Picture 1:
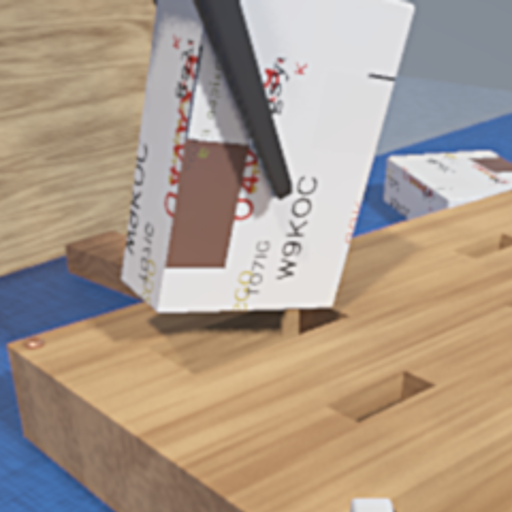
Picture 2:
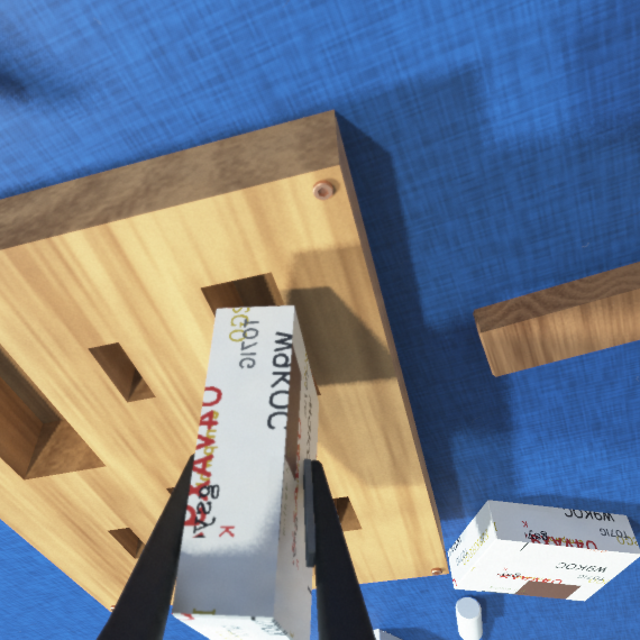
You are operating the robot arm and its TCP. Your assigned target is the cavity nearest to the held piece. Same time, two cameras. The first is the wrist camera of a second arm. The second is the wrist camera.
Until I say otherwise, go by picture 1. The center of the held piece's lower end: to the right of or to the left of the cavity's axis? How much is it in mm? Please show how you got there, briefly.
Leading end at (230, 294), cavity at (251, 331)
Gap along the axis ≈ 10.4 mm
Pushed straight in, it lands at (231, 330)
Its miss has a component of 20.8 px left
Scale that way ≈ 3.57 px/mm
Offset = 20.8 / 3.57 = 5.8 mm
=> 5.8 mm left
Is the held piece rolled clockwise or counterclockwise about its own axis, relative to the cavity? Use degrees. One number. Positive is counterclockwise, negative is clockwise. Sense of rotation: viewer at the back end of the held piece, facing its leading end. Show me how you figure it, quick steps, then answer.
Across its leading end, its midline runs from (140, 296) to (308, 293)
Matched to the cavity, that would run from (148, 302) to (301, 288)
So it's rolled about 8° clockwise
=> -8
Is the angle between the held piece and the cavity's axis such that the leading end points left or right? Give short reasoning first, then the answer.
Leading end at (230, 294)
50 mm back along its center line: (270, 96)
If it were straight, that would be at (226, 92)
The difference has a component of 44.5 px right
At about 4.19 px/mm, that's 44.5 / 4.19 = 10.6 mm
Its back end leans asin(10.6 / 50) = 12° that way, so its leading end points left
=> Left
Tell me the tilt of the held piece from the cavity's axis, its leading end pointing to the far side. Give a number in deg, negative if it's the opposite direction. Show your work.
If it were straight, the held piece would be seen about 68° from end-on
It's seen about 70° from end-on
Its back end leans 70 - 68 = 2° to the far side, so its leading end points to the near side
=> -2
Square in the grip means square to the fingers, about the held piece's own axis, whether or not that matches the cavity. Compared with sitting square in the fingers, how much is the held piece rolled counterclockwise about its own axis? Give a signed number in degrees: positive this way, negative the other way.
12
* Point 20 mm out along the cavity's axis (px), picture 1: (251, 260)
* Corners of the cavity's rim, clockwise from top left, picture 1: (146, 346), (299, 294), (350, 316), (194, 374)
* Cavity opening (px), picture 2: (265, 345)
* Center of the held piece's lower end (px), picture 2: (273, 359)
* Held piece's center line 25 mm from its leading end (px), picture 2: (266, 438)
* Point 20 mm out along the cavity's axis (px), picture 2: (263, 395)
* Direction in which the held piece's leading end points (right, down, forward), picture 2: [0.07, -0.83, 0.56]
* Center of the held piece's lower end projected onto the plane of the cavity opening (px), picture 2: (274, 334)
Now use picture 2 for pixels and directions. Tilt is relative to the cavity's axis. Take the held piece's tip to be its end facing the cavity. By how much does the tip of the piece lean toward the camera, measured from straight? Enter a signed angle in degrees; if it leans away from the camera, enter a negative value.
12°
